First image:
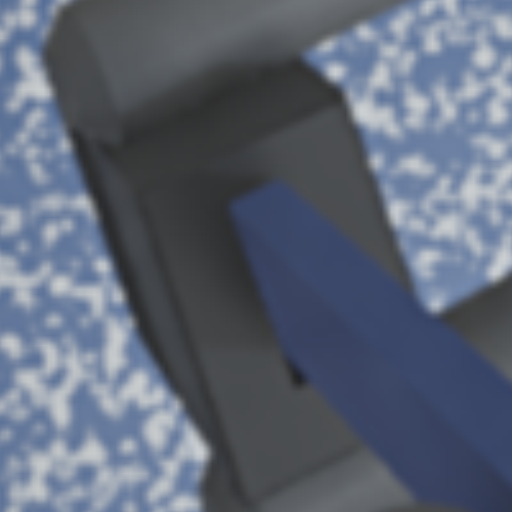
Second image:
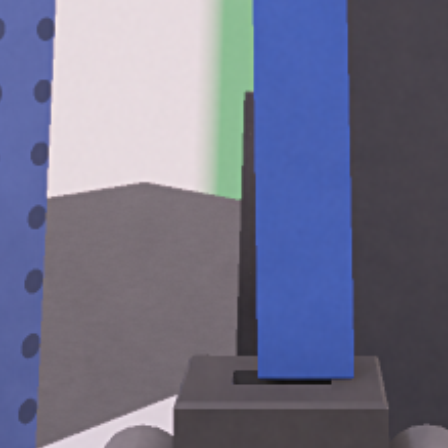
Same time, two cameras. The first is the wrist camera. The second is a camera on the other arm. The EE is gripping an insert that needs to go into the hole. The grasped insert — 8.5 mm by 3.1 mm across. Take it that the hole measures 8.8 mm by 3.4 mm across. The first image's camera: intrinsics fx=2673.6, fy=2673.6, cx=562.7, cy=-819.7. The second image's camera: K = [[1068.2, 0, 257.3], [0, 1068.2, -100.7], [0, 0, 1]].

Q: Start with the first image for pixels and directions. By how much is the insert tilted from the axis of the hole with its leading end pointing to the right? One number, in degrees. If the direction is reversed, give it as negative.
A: -1
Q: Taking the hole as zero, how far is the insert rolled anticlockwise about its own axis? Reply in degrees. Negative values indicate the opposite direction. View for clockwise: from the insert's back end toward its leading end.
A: 1
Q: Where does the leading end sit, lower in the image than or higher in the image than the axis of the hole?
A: higher
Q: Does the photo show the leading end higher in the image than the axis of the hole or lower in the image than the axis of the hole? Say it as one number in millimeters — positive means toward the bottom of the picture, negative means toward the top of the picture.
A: -1.9
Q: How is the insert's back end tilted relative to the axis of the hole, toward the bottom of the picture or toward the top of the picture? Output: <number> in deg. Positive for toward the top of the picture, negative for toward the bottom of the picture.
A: 1
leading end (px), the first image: (280, 263)
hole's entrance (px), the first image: (297, 298)
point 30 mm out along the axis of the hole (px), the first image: (452, 480)
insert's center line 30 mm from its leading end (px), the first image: (446, 429)
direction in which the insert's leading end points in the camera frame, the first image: [-0.34, 0.14, 0.93]
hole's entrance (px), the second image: (281, 377)
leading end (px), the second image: (305, 374)
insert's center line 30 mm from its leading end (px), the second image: (300, 37)
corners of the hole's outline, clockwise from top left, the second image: (233, 370), (330, 370), (331, 384), (231, 384)
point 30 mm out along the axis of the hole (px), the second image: (276, 39)
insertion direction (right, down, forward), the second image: [0.01, 1.00, -0.09]
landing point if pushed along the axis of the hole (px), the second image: (305, 376)
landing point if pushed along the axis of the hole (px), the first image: (279, 263)
